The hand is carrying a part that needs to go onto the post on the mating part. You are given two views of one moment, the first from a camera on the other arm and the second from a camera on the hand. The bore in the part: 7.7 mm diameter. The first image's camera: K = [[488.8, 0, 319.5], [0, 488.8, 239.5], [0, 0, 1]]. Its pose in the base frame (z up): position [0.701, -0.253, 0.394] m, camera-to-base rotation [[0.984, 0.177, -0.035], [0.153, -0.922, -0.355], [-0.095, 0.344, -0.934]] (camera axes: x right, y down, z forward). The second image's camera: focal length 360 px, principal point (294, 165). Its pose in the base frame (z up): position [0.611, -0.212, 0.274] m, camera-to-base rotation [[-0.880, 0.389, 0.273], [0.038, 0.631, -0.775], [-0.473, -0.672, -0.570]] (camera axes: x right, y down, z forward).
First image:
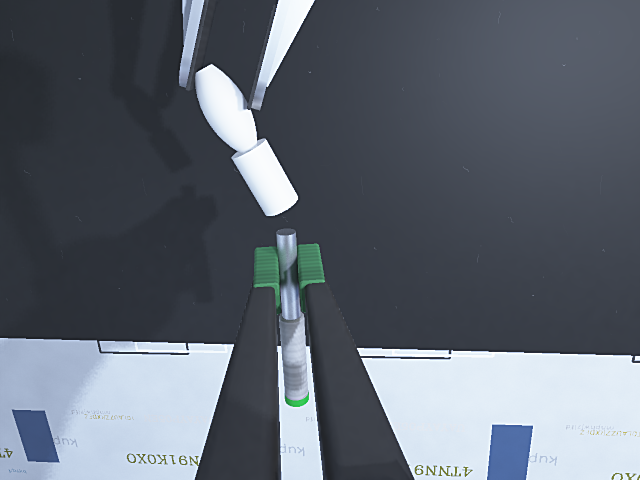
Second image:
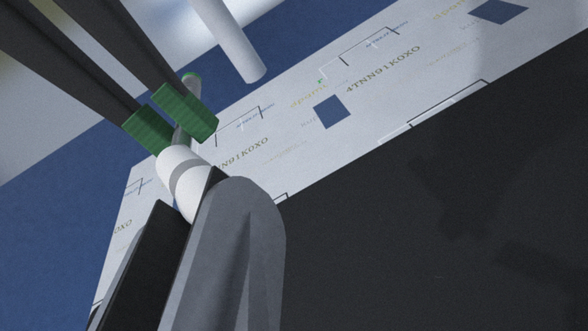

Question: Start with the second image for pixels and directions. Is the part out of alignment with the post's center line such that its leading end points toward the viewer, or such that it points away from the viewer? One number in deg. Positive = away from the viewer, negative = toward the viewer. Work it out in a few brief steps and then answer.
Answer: Leading end at (176, 164)
30 mm back along its center line: (199, 187)
If it were straight, that would be at (167, 223)
The difference has a component of 32.4 px toward the viewer
At about 3.0 px/mm, that's 32.4 / 3.0 = 10.8 mm
Its rear end leans asin(10.8 / 30) = 21° that way, so its leading end points away from the viewer
Answer: +21

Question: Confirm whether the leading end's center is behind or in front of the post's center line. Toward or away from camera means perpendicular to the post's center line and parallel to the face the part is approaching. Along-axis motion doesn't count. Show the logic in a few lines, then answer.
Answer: The second image: leading end at (176, 164), post at (180, 152)
The first image: leading end at (282, 206), post at (285, 231)
Let g be the gap along the axis, d the offset away from the second image's camera, and s the offset to the right in the second image
s ≈ -0.5 mm
In the second image it looks 4.2 mm out along the axis: 0.5 g + 0.87 d = 4.2
In the first image it looks 9.5 mm out along the axis: 0.93 g + 0.2 d + 0.3 s = 9.5
Solving: g = 10.7 mm, d = -1.3 mm
Answer: In front

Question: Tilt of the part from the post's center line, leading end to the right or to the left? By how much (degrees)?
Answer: Left, 13 degrees
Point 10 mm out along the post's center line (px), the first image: (284, 206)
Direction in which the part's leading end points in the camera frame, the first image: [0.45, 0.81, 0.38]
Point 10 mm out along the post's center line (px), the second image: (178, 167)
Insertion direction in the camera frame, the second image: [-0.18, -0.52, 0.83]
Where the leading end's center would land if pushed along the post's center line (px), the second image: (179, 149)
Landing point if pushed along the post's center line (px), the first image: (283, 233)
